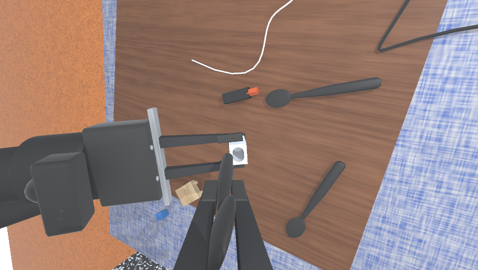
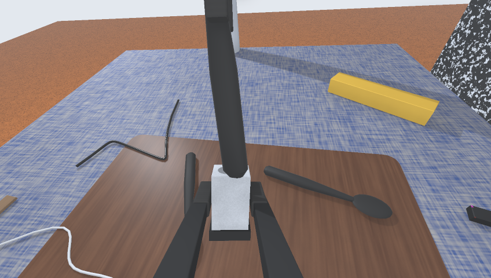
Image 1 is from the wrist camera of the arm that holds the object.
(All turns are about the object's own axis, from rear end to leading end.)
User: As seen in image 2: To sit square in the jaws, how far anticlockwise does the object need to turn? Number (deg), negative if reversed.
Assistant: 23
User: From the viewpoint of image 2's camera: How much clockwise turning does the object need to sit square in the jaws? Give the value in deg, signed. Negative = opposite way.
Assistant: -23
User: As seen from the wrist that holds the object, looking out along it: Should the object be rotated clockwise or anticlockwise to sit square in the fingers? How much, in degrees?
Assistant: 23° anticlockwise
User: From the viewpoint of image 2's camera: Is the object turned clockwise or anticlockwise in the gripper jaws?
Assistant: clockwise
